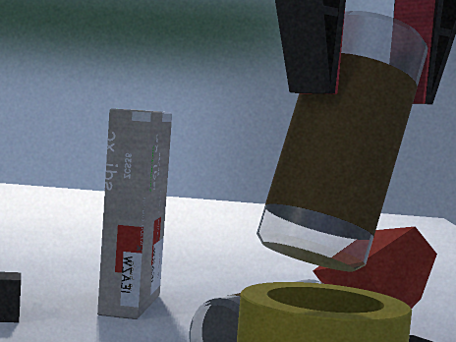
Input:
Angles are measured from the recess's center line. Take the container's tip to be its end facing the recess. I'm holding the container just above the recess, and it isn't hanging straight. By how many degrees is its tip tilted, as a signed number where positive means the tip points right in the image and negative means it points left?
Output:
-11°

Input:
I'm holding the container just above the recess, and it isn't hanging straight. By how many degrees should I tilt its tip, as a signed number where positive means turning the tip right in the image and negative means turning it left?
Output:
11°

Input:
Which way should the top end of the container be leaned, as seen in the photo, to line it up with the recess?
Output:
Left

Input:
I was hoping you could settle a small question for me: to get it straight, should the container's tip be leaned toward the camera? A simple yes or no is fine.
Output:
No

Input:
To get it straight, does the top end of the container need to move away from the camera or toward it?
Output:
Toward

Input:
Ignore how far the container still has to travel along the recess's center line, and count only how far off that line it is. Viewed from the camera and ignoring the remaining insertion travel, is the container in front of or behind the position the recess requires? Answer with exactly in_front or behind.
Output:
in_front

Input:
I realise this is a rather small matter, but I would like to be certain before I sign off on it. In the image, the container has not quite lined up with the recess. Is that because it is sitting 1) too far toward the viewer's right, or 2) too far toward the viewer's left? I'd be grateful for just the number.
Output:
2

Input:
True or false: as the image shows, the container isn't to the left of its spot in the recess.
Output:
False

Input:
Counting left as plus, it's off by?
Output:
5.2 mm
